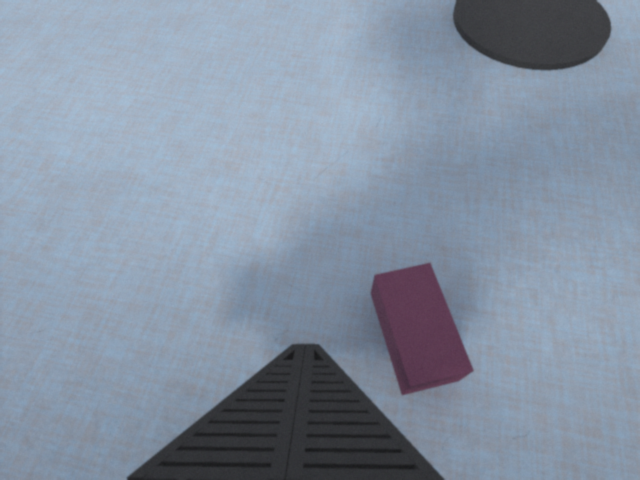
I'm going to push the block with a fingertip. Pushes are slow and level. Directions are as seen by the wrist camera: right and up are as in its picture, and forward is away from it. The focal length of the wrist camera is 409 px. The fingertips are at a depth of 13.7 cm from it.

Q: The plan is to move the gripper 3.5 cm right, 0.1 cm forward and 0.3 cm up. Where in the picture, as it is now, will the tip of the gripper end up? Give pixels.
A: [409, 346]

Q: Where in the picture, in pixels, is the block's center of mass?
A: [416, 327]

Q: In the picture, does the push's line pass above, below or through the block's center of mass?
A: Below it

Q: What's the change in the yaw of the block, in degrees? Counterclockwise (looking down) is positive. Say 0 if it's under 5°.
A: 28

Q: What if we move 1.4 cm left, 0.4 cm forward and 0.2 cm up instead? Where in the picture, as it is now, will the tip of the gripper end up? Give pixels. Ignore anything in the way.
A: [265, 346]
